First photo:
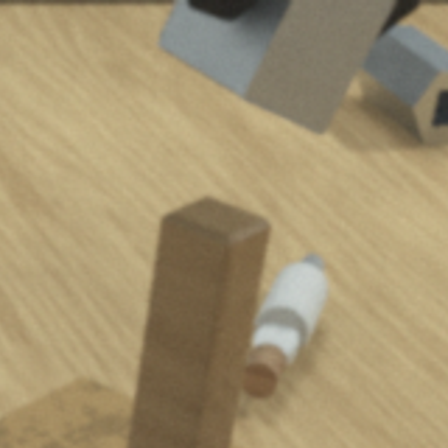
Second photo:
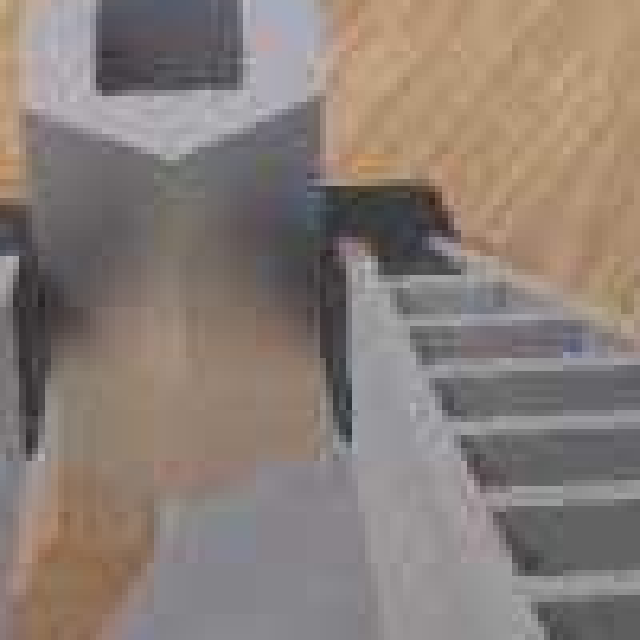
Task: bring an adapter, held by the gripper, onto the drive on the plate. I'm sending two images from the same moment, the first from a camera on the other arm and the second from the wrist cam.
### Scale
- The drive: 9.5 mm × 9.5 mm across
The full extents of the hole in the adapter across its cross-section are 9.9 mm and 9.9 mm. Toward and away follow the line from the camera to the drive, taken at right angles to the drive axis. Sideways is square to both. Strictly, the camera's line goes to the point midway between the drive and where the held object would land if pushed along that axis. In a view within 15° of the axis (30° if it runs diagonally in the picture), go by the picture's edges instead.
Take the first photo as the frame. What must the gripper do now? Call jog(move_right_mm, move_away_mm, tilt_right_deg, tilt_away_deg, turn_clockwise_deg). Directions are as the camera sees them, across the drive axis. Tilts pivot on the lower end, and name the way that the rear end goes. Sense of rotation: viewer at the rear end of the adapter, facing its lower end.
jog(0.0, 2.6, -18, -12, 0)
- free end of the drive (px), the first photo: (217, 215)
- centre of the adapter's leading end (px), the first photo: (239, 85)
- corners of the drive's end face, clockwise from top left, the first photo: (168, 212), (207, 195), (266, 218), (228, 236)
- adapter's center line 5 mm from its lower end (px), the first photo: (261, 41)
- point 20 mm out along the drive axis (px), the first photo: (247, 37)
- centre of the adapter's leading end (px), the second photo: (188, 395)
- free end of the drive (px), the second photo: (105, 494)
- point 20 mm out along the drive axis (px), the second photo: (177, 377)
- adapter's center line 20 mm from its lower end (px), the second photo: (178, 214)
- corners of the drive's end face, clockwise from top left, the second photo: (59, 445), (151, 458), (151, 544), (56, 532)
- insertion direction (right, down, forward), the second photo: [-0.35, 0.56, 0.75]
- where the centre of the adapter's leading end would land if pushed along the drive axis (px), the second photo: (131, 484)
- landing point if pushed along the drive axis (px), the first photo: (215, 224)
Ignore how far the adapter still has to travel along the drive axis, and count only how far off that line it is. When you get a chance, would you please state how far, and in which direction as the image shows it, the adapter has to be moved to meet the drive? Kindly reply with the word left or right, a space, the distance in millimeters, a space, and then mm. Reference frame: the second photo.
left 1 mm
